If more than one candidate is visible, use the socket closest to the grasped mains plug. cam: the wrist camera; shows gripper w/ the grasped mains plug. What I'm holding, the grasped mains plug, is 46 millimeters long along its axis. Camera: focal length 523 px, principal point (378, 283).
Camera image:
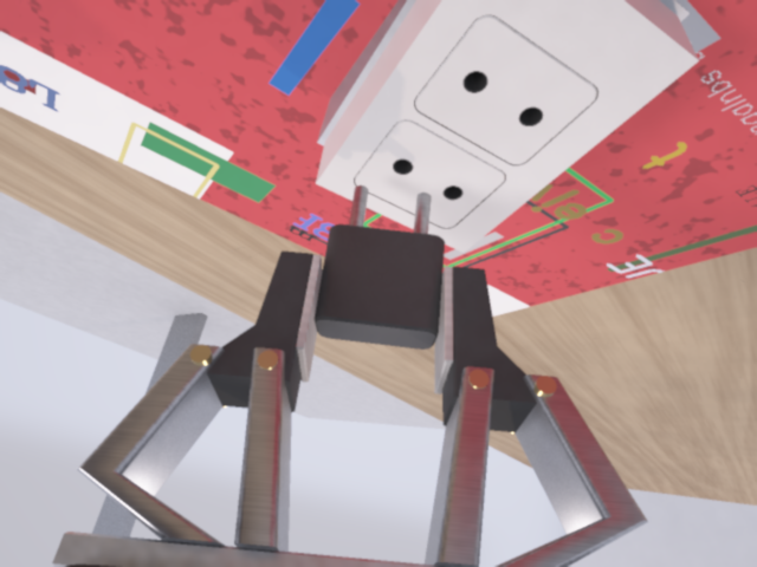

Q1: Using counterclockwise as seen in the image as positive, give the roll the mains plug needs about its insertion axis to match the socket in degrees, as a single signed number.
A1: -28
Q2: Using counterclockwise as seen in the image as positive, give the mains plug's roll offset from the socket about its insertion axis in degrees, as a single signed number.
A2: 28
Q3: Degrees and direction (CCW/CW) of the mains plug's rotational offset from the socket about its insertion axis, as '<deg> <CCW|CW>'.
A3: 28 CCW
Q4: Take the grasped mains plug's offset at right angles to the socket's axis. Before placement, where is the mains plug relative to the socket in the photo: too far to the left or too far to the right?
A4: It's too far to the left.
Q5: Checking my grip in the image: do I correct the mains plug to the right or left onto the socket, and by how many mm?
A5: Right, 10.6 mm
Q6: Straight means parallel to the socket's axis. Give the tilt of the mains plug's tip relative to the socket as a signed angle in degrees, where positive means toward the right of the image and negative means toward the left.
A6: +2°
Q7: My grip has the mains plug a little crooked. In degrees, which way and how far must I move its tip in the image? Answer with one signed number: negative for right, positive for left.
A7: 2°
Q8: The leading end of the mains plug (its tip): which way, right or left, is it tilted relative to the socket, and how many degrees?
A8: Right, 2°
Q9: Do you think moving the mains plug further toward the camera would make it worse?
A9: Yes
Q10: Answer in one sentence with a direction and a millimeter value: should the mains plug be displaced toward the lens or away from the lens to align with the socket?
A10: It should be displaced 1.7 mm away from the lens.
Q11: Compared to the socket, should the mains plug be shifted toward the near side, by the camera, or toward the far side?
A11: Toward the far side, 1.7 mm.
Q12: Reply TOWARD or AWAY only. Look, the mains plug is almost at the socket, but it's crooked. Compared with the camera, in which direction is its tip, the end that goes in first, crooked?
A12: TOWARD
